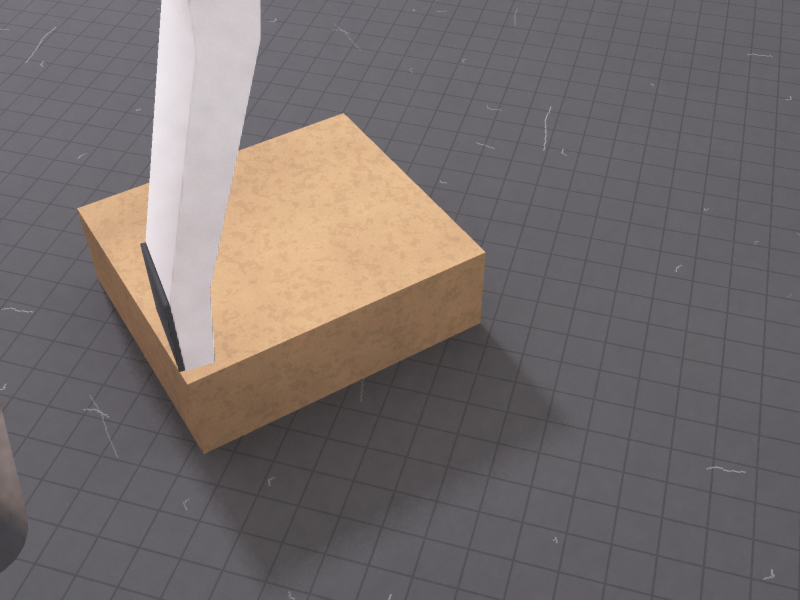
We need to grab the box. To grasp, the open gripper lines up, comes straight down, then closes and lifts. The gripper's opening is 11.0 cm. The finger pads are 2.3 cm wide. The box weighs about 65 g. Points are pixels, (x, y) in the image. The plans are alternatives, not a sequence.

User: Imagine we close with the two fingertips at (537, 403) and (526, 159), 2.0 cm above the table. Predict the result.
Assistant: The fingers miss it, and close on air.

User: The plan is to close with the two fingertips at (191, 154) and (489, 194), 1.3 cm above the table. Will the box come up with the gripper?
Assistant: No
